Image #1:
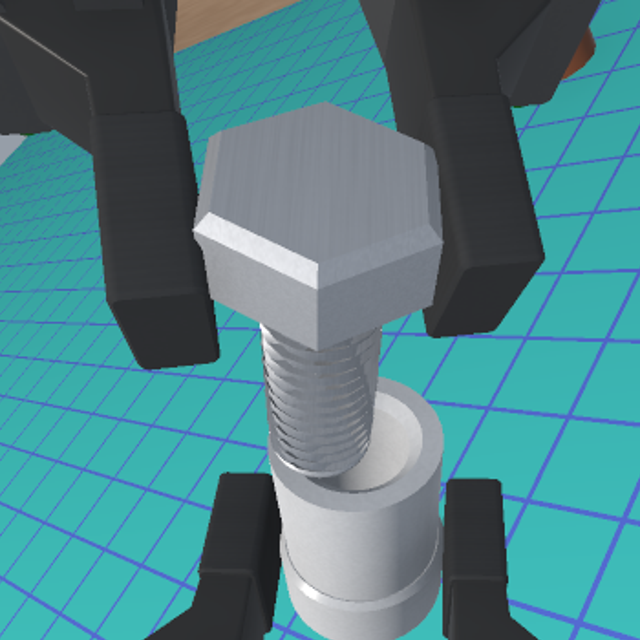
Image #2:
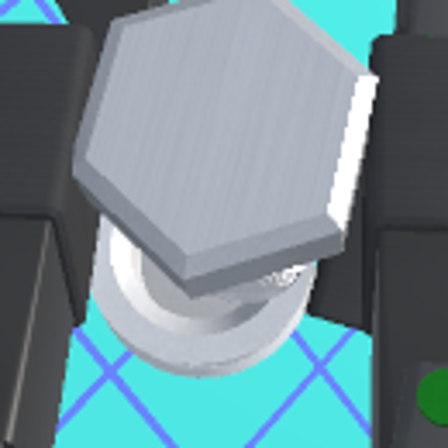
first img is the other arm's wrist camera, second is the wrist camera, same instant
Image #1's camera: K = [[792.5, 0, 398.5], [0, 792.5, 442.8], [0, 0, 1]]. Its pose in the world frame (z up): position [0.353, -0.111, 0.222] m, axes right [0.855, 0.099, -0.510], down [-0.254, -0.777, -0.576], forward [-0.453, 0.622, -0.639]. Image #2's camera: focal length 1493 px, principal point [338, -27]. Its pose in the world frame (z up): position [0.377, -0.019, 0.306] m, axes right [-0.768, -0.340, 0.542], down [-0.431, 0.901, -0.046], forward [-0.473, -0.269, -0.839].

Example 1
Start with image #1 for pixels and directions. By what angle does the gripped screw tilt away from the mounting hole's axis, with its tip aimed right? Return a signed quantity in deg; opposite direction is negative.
-4
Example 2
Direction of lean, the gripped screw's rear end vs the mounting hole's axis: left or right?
Right
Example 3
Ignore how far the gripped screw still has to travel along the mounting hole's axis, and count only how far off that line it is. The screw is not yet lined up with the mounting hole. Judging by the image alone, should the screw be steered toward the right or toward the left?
Toward the right
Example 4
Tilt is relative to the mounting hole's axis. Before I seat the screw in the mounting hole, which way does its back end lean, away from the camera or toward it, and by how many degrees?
Toward the camera, by 7 degrees.
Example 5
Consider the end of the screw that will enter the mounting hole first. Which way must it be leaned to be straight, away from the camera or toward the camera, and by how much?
Toward the camera, 7°
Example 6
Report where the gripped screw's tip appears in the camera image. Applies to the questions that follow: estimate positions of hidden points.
[320, 436]
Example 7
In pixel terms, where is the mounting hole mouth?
[355, 438]
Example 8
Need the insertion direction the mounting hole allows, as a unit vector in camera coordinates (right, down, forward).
[0.00, 0.62, 0.78]
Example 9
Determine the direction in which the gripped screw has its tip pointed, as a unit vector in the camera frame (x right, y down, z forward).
[-0.09, 0.53, 0.84]
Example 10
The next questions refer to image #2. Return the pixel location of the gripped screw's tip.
[247, 239]
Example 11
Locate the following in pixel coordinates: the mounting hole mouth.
[200, 244]
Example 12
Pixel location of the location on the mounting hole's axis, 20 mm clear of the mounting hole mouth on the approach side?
[196, 227]
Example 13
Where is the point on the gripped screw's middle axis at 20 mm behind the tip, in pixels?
[239, 198]
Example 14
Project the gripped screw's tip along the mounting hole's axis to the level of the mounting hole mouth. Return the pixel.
[246, 241]
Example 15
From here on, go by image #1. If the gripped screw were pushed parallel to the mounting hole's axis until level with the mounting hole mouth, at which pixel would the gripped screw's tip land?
[321, 447]
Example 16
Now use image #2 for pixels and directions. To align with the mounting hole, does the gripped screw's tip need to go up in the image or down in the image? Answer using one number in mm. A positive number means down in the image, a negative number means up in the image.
0
